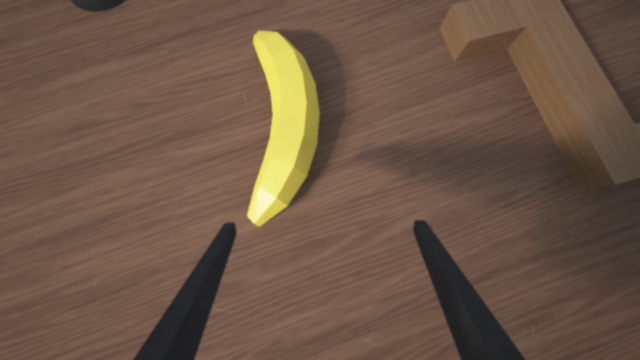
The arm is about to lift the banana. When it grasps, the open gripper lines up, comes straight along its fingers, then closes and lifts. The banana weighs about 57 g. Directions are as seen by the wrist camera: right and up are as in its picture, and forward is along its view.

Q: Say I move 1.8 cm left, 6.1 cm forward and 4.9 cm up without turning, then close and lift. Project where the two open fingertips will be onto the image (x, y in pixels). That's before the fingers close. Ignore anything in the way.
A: (238, 132) and (351, 130)

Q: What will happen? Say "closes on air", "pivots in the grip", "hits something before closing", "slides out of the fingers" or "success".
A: success

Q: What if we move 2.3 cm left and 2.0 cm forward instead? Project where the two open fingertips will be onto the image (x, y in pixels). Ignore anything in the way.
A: (199, 219) and (349, 217)

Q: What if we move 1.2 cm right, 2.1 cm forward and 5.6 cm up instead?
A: (274, 101) and (423, 99)

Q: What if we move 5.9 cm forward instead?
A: (265, 210) and (380, 208)

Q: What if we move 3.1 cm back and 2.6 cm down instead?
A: (202, 336) and (451, 335)

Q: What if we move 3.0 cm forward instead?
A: (254, 216) and (392, 214)

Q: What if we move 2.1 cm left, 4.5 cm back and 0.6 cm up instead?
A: (81, 236) and (390, 233)
